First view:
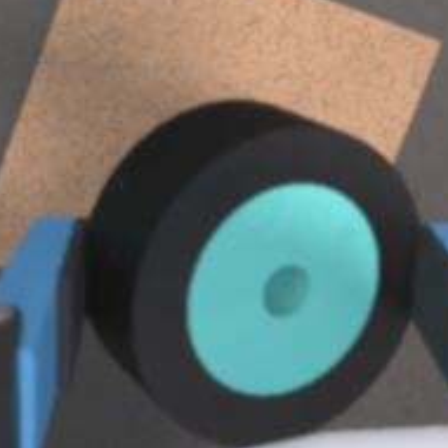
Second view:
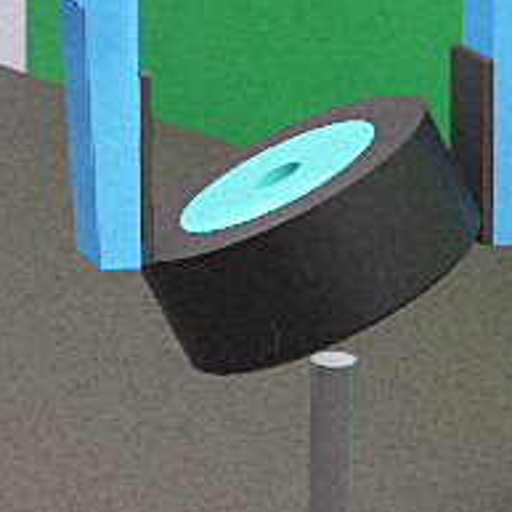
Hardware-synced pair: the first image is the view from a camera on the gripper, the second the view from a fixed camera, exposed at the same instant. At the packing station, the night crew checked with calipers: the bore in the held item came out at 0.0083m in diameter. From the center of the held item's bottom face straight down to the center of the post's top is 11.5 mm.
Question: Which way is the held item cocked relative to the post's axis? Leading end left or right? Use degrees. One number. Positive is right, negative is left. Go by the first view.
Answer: -27

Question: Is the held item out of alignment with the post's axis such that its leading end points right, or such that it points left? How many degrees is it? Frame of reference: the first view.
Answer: 27° left

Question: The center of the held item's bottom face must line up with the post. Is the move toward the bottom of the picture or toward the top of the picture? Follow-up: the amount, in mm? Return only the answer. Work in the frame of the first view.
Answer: 0.5 mm down

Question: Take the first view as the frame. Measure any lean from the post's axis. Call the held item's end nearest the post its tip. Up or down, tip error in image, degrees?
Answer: Up 7°

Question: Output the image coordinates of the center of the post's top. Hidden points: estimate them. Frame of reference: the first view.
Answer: (217, 235)

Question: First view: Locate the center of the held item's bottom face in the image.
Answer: (219, 247)

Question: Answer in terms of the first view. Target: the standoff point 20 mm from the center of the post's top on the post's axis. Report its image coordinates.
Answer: (222, 261)

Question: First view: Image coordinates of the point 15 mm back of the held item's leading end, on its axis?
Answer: (267, 278)

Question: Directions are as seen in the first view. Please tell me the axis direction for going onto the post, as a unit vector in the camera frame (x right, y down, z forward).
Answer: [0.03, -0.10, 0.99]

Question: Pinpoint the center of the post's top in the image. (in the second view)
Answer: (333, 359)

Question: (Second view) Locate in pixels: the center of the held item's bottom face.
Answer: (336, 290)

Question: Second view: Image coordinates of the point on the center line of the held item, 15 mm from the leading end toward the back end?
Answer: (293, 206)

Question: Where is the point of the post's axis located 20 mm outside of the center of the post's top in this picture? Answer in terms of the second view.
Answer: (337, 236)

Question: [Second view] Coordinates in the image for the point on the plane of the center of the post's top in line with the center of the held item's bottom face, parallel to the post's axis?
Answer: (334, 360)

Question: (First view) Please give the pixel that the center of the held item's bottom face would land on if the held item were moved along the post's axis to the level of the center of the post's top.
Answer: (217, 232)
